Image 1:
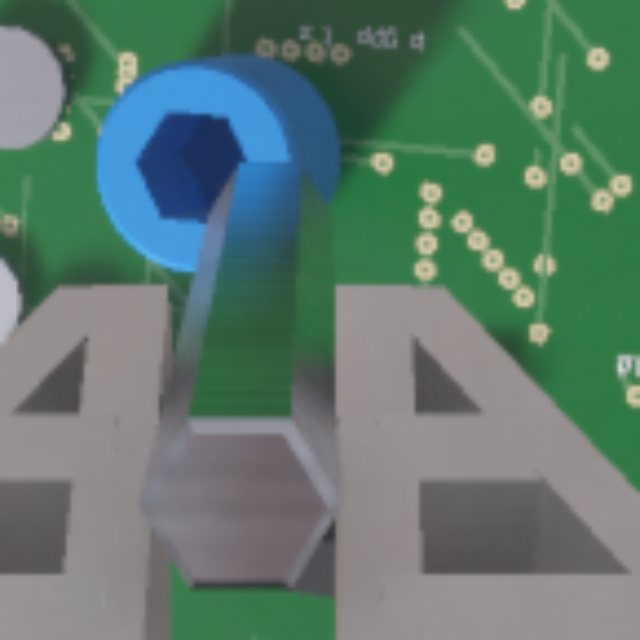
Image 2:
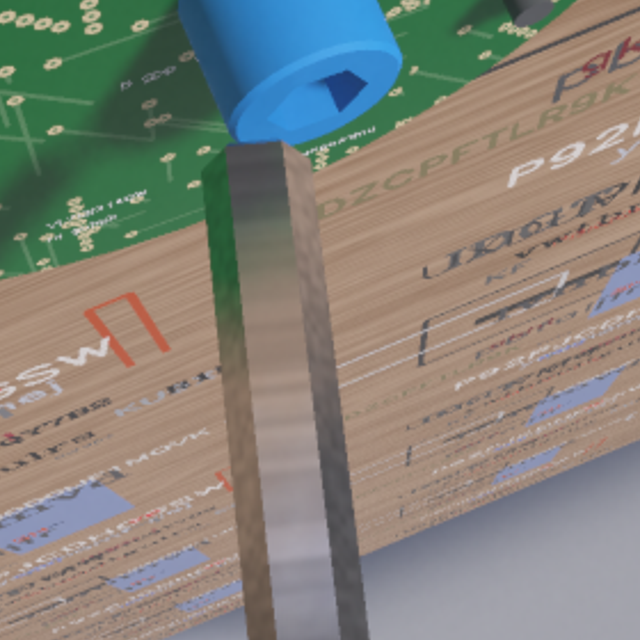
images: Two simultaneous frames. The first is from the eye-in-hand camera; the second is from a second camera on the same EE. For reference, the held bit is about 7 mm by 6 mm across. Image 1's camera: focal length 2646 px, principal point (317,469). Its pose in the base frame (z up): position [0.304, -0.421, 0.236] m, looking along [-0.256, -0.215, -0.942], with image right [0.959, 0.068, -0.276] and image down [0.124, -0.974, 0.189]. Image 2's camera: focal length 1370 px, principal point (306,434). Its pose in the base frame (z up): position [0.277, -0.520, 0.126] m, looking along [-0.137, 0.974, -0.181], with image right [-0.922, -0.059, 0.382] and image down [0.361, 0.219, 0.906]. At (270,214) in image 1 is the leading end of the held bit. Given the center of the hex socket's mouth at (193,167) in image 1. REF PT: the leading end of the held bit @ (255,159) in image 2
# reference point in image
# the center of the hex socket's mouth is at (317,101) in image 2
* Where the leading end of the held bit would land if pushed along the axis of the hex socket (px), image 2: (237,117)
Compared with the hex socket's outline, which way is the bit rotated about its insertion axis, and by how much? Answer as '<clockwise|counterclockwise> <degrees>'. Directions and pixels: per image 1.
counterclockwise 4
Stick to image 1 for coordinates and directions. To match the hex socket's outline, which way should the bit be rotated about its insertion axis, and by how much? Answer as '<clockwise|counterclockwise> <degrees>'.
clockwise 4
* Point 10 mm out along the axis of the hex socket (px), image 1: (134,182)
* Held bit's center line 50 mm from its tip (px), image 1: (247,429)
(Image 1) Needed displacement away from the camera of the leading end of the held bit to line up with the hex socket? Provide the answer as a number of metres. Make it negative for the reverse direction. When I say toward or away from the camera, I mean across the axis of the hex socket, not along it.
0.0047
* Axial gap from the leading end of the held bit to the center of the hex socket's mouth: 0.0031 m
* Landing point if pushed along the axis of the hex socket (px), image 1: (286,209)
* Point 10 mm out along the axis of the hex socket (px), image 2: (377,235)
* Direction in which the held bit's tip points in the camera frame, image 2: [-0.11, -0.96, 0.25]
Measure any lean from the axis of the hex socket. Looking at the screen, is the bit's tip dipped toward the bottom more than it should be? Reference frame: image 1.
No
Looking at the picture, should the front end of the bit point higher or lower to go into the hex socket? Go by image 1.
lower
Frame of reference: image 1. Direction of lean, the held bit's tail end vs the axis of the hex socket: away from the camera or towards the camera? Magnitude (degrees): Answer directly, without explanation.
Towards, 14°
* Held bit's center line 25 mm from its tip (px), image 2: (298,547)
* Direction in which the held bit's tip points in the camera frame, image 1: [0.00, -0.26, 0.97]
